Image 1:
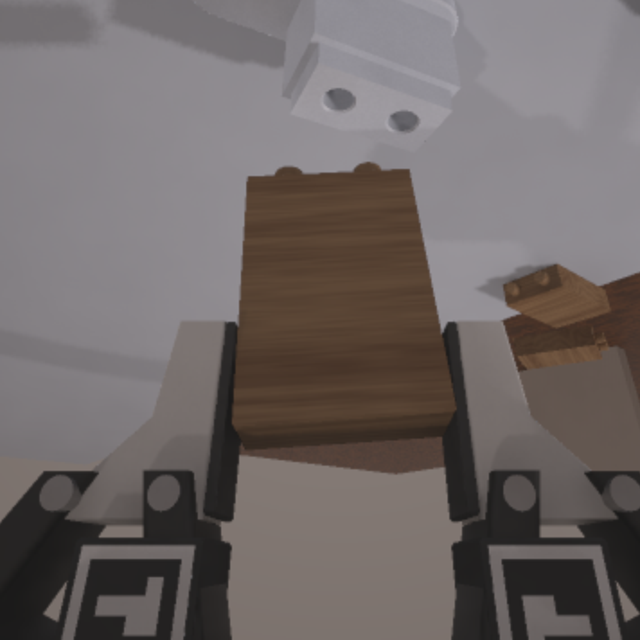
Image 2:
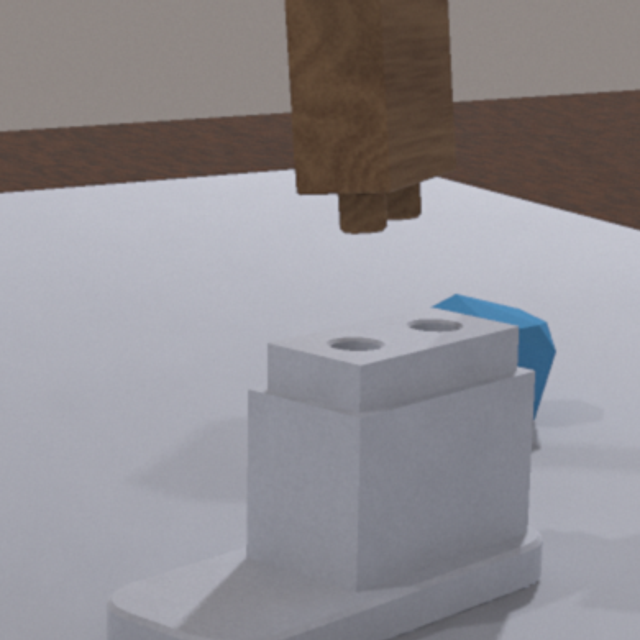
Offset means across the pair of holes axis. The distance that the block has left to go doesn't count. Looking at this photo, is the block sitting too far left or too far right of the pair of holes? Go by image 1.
It's sitting too far left.
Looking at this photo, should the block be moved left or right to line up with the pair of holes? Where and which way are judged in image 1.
It should be moved right.
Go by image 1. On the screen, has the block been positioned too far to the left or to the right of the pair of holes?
It has been positioned too far to the left.
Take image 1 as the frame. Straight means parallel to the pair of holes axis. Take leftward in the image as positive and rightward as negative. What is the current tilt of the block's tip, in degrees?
3.8°
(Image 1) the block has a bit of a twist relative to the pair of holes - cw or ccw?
ccw
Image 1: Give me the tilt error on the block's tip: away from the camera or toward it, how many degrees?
Away from the camera, 5.8°
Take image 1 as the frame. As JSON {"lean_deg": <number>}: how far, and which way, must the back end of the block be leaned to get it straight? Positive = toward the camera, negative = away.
{"lean_deg": -5.8}
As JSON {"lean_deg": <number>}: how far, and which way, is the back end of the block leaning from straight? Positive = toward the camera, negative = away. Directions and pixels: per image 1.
{"lean_deg": 5.8}
